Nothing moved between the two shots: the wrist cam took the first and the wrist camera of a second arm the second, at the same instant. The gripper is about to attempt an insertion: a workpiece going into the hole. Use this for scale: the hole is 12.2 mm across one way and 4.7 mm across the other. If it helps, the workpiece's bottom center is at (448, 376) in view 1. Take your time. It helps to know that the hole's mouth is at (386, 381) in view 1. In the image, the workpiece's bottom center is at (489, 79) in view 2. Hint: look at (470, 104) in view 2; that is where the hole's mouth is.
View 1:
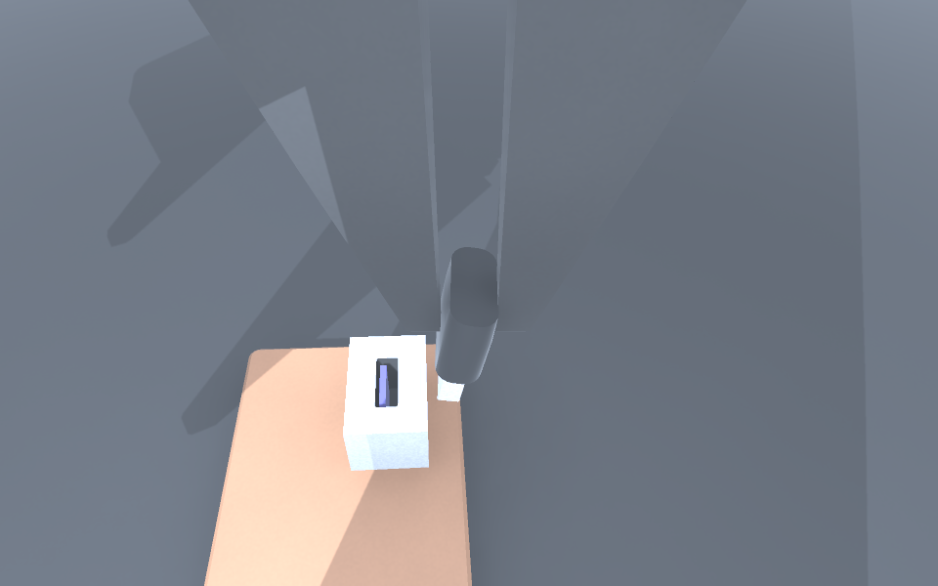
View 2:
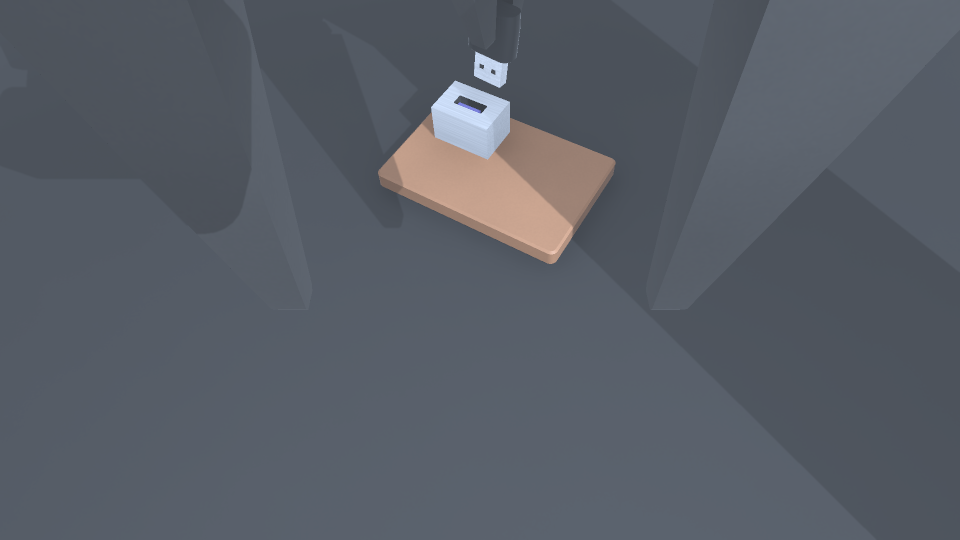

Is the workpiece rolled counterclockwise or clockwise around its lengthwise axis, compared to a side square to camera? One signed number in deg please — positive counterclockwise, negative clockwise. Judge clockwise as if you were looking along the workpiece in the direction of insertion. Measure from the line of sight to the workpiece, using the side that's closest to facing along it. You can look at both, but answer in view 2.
-31

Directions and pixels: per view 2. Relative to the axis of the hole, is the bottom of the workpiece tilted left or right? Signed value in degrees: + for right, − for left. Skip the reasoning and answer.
-6
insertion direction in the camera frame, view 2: [0.04, 0.55, 0.83]
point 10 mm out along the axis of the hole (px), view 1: (383, 353)
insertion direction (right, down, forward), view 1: [-0.04, 0.66, 0.75]

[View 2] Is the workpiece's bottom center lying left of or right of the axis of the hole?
right

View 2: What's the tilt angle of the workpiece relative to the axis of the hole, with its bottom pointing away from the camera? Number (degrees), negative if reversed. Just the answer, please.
-5
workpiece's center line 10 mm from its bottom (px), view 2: (491, 56)
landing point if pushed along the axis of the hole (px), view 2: (489, 84)

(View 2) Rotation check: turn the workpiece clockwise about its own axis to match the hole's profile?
no
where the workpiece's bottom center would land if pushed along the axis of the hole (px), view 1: (448, 382)
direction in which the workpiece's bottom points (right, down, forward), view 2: [-0.07, 0.63, 0.77]
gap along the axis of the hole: 2.3 mm

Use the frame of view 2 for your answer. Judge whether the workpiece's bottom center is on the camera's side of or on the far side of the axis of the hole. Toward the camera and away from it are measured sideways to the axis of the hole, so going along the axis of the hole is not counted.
far side
